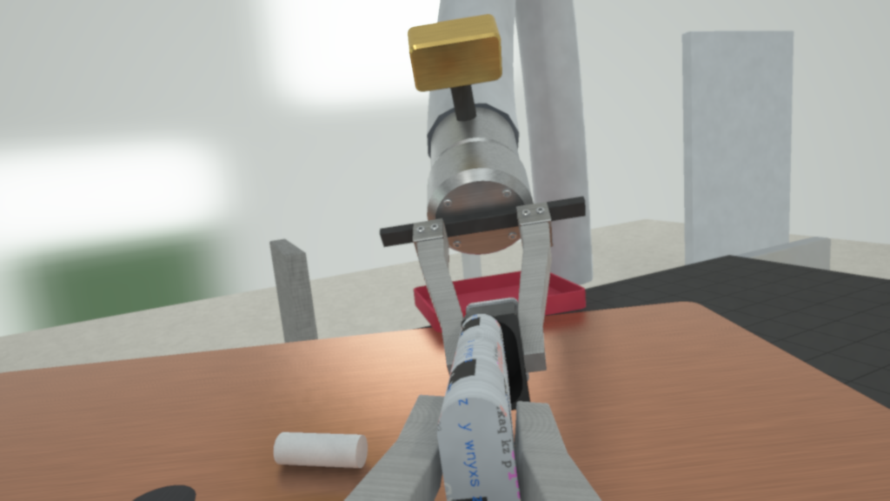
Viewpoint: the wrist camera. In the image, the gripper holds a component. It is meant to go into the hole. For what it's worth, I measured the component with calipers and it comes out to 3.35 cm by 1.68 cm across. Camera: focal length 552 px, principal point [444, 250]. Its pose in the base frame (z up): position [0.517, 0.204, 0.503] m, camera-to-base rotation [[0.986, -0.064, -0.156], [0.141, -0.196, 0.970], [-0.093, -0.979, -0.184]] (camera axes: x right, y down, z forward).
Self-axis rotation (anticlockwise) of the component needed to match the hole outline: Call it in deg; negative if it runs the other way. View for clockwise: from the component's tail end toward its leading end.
1

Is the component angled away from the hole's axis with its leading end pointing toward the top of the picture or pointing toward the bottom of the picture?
up

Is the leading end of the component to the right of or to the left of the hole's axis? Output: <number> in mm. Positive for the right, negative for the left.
-4.6

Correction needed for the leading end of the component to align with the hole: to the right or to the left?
right

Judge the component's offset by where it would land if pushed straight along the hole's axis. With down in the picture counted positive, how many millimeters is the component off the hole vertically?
-6.7 mm

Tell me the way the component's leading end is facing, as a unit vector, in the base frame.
[-0.07, 0.99, -0.12]

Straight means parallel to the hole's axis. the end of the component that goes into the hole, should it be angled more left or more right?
right

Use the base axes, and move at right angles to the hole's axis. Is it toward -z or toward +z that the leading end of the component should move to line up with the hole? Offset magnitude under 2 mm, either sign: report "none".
-z

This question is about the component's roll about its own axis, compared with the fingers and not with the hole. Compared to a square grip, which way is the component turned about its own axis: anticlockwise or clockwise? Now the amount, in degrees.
anticlockwise, 11 degrees

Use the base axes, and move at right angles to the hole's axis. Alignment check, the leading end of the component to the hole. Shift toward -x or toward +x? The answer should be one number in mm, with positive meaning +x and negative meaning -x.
4.1

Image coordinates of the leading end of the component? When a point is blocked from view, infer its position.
[483, 354]

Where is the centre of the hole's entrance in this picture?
[495, 364]

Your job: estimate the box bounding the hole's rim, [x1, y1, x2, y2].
[468, 320, 522, 407]

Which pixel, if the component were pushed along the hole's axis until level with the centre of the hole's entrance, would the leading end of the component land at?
[485, 348]

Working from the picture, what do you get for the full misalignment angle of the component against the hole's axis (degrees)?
4 degrees
